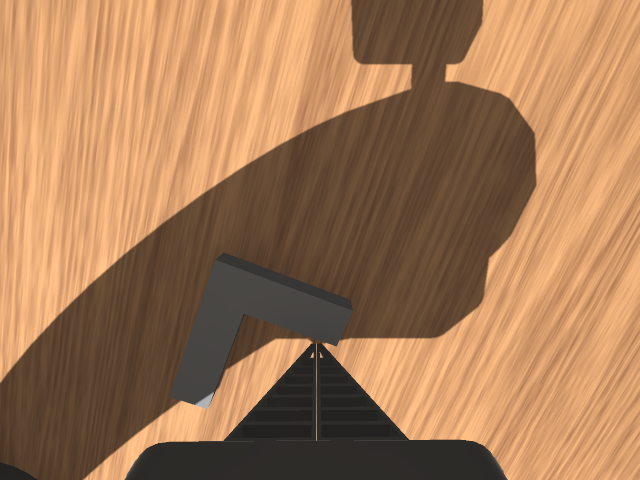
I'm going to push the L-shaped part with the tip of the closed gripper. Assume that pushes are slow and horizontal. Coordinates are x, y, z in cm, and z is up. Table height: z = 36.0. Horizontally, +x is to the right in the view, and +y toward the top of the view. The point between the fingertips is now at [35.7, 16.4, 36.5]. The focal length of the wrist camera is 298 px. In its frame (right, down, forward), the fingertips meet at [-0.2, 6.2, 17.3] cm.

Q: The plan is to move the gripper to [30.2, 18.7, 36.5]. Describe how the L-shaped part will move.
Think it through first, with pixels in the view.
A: The push goes from [316, 347] to [219, 311].
In the view, it goes mostly left.
The center of mass is at [246, 322].
The push's line passes through the center of mass.
Pushing left, through the center of mass, slides it with almost no turn.
Answer: It slides along with almost no turn.

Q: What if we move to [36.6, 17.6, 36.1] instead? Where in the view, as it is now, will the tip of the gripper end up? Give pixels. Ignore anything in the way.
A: [333, 324]
